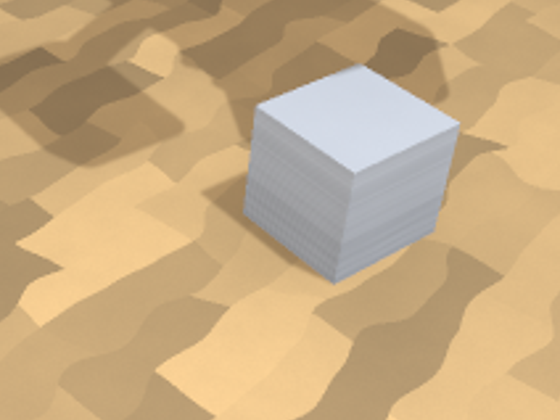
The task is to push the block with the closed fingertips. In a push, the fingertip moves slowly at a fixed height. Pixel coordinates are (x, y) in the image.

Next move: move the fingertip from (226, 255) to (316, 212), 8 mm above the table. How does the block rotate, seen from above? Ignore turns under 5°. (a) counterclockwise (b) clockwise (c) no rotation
c
